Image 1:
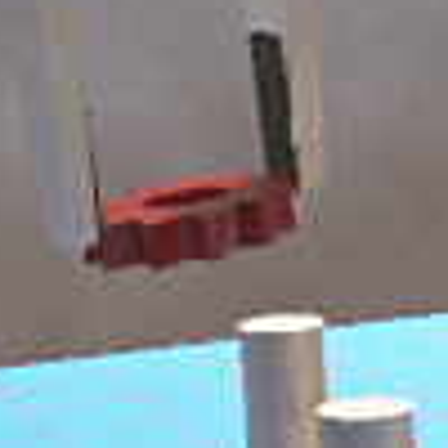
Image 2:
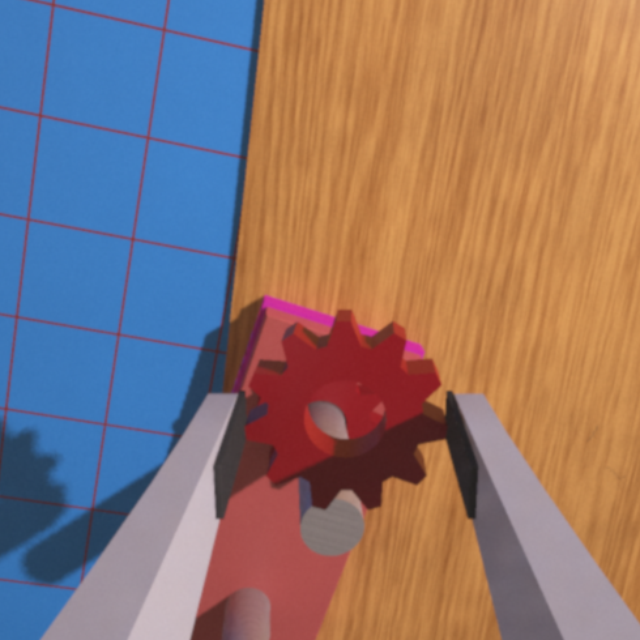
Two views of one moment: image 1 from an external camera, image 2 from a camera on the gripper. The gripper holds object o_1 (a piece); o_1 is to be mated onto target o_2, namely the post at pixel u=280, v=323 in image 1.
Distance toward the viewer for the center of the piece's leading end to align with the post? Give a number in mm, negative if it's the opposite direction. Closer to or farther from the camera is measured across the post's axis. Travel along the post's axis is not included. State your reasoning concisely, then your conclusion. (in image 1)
Image 1: leading end at (192, 242), post at (280, 323)
Image 2: leading end at (346, 403), post at (332, 527)
Let g be the gap along the axis, d the offset away from image 1's camera, and s the offset to the right in image 1
s ≈ -12.5 mm
In image 1 it looks 13.7 mm out along the axis: 0.98 g + 0.2 d = 13.7
In image 2 it looks -20.4 mm out along the axis: 0.53 g - 0.7 d + 0.48 s = -20.4
Solving: g = 8.5 mm, d = 27.0 mm
So: +27.0

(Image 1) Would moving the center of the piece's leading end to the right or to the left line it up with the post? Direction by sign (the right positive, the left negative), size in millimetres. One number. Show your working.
Leading end at (192, 242), post at (280, 323)
Gap along the axis ≈ 8.5 mm
Pushed straight on, it lands at (196, 295)
Its miss has a component of 82.4 px to the left
Scale that way ≈ 6.58 px/mm
Offset = 82.4 / 6.58 = 12.5 mm
So: +12.5

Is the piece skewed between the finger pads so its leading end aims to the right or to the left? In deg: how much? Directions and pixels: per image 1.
right, 2°

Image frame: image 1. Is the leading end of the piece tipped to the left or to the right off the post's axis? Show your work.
Leading end at (192, 242)
10 mm back along its center line: (181, 181)
If it were straight, that would be at (188, 179)
The difference has a component of 6.9 px to the left
At about 6.44 px/mm, that's 6.9 / 6.44 = 1.1 mm
Its back end leans asin(1.1 / 10) = 6° that way, so its leading end points to the right
So: right

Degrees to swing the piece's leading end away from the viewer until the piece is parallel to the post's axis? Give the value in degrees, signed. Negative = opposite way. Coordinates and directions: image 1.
-2

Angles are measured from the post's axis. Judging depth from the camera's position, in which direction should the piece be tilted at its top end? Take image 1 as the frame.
Away from the camera's position
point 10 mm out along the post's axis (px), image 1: (276, 258)
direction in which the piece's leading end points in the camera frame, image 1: [0.21, 0.96, 0.20]
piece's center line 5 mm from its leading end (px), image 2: (345, 414)
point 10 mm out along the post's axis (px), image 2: (336, 558)
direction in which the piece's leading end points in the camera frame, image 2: [0.03, -0.23, 0.97]
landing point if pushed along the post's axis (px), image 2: (342, 384)
